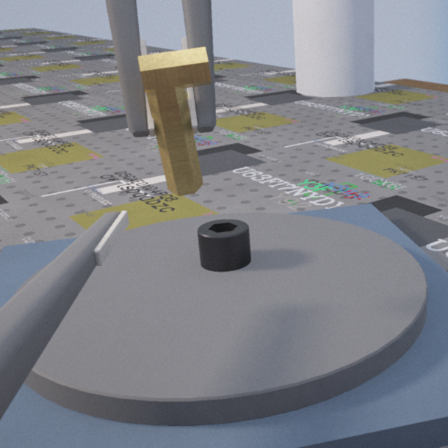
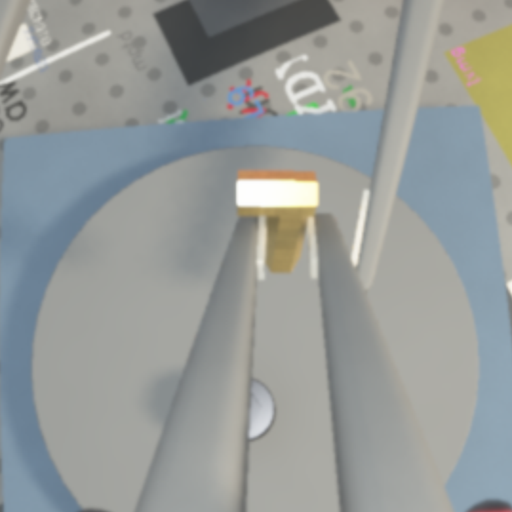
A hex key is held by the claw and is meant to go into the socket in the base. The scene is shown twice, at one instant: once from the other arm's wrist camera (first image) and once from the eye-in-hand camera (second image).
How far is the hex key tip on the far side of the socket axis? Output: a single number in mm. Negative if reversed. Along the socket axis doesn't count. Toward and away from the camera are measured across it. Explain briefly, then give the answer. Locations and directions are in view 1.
Bottom at (186, 188), socket at (223, 227)
Gap along the axis ≈ 24.4 mm
Pushed straight in, it lands at (195, 272)
Its miss has a component of 42.2 px closer to the camera
Scale that way ≈ 1.23 px/mm
Offset = 42.2 / 1.23 = 34.3 mm
Final answer: -34.3

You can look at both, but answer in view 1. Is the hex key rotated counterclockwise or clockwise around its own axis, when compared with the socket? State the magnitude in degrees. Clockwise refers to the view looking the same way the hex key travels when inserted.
Clockwise, 3°

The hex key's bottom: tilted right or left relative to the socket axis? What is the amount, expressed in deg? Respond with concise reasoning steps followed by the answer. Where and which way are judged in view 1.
Bottom at (186, 188)
30 mm back along its center line: (163, 79)
If it were straight, that would be at (174, 73)
The difference has a component of 10.5 px left
At about 4.19 px/mm, that's 10.5 / 4.19 = 2.5 mm
Its back end leans asin(2.5 / 30) = 5° that way, so its bottom points right
Final answer: Right, 5°

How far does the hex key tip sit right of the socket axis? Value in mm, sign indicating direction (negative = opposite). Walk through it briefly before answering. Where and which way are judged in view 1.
Bottom at (186, 188), socket at (223, 227)
Gap along the axis ≈ 24.4 mm
Pushed straight in, it lands at (195, 272)
Its miss has a component of 32.0 px left
Scale that way ≈ 3.36 px/mm
Offset = 32.0 / 3.36 = 9.5 mm
Final answer: -9.5

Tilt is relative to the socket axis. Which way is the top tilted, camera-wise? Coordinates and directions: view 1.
Toward the camera.

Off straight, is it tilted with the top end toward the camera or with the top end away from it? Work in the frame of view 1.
Top toward
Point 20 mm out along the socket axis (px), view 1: (217, 168)
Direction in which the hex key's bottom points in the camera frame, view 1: [0.07, 0.84, 0.54]
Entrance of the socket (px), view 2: (242, 408)
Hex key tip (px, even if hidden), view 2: (280, 258)
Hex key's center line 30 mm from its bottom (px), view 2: (291, 197)
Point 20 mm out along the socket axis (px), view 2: (237, 403)
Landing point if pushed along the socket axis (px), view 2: (281, 280)
